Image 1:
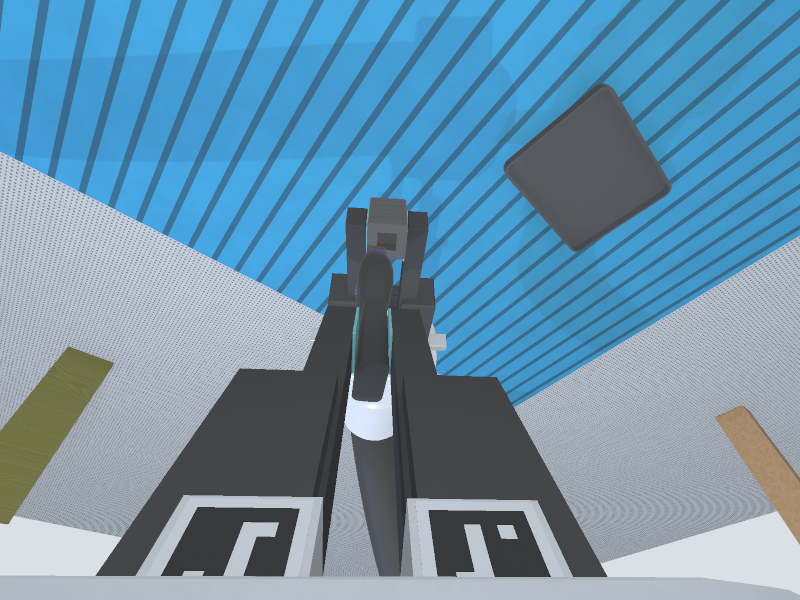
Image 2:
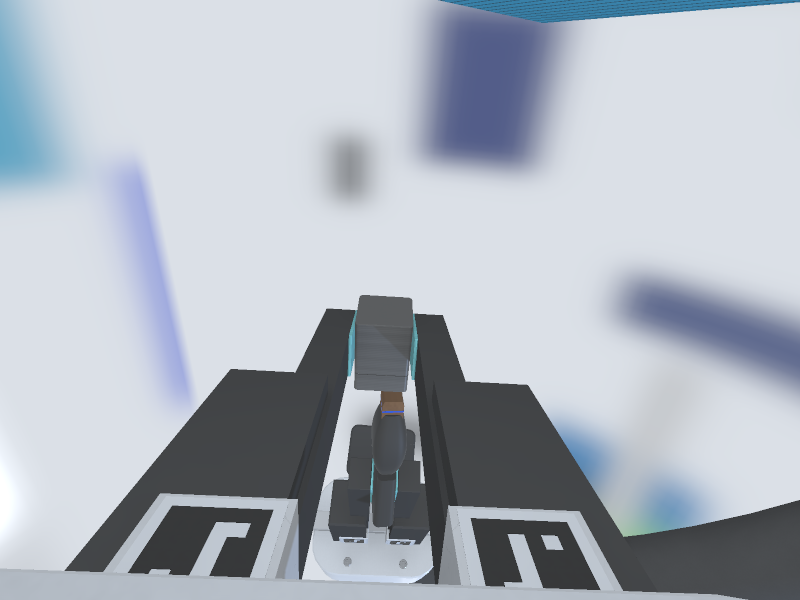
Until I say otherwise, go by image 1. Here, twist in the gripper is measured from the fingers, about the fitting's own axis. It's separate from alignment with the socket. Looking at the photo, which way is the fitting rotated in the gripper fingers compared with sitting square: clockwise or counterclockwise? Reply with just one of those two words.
clockwise
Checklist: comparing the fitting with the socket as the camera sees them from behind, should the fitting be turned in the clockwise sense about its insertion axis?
No
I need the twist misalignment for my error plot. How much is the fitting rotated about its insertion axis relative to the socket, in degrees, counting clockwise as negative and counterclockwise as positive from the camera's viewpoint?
-6°
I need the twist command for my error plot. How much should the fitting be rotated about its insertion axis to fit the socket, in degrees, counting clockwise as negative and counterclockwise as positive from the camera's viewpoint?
6°
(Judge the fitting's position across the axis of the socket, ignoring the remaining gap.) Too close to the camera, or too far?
Too close.
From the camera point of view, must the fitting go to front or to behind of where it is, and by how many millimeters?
To behind, 1 mm
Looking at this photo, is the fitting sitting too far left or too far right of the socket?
It's sitting too far left.
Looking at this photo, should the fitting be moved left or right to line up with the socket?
It should be moved right.
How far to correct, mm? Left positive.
-5 mm
